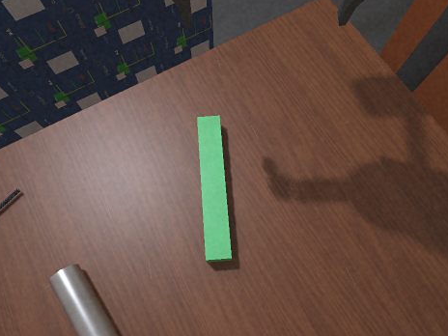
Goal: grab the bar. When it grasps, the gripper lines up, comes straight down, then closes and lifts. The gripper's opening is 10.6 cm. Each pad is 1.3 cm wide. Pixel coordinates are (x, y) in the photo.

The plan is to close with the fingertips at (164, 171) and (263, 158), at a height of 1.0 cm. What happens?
It's held firmly, and lifts cleanly.
